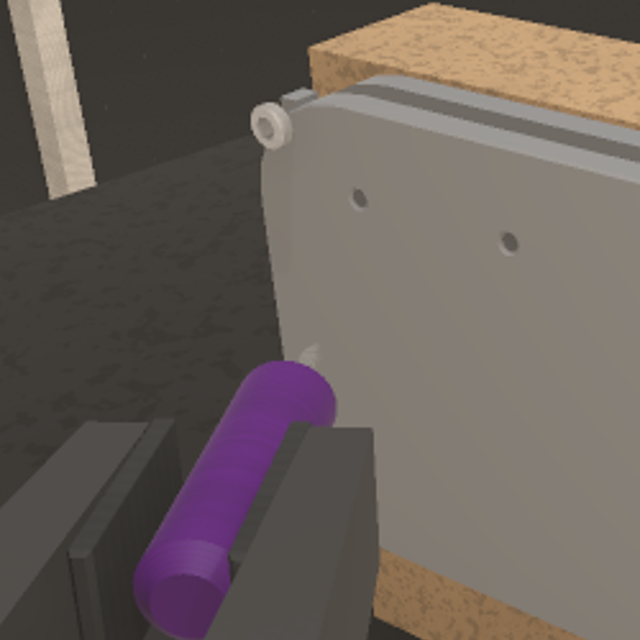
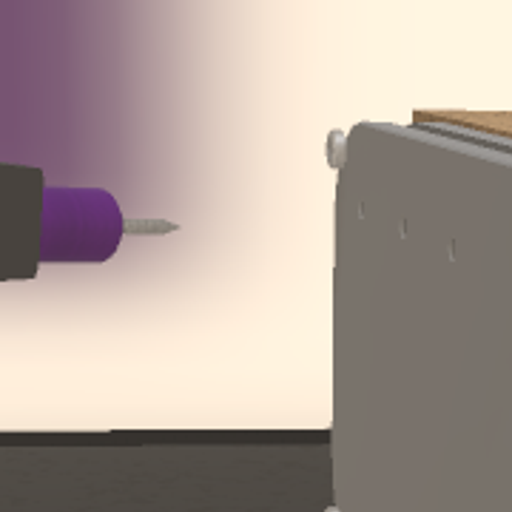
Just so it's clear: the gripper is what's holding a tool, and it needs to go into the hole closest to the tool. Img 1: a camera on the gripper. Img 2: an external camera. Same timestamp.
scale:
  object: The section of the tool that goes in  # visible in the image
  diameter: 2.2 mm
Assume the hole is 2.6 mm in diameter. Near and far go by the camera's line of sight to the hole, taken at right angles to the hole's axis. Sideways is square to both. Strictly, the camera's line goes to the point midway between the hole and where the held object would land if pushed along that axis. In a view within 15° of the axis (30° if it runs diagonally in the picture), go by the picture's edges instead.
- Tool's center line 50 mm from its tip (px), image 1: (193, 596)
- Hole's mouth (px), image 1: (508, 243)
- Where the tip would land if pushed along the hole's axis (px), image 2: (399, 226)

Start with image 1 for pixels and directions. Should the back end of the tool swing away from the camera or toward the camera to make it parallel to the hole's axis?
Away

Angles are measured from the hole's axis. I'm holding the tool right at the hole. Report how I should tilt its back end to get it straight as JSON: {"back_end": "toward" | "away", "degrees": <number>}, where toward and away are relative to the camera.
{"back_end": "away", "degrees": 30}
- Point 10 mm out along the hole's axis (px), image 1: (459, 272)

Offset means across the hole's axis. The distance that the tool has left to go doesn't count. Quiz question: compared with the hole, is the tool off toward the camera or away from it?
Away from it

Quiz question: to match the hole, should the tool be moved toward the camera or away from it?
Toward it
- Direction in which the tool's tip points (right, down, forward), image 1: [-0.01, -0.40, 0.92]
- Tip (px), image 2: (179, 227)
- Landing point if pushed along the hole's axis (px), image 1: (495, 241)

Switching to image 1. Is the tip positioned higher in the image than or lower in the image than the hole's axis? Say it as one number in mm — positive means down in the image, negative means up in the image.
-1

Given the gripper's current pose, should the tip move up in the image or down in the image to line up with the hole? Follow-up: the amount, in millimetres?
Down, 1 mm
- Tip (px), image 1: (317, 344)
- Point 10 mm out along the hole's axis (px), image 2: (337, 226)
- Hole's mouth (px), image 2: (402, 226)

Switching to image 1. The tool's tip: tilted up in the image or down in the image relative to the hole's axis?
Up
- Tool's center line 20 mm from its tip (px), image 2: (70, 224)
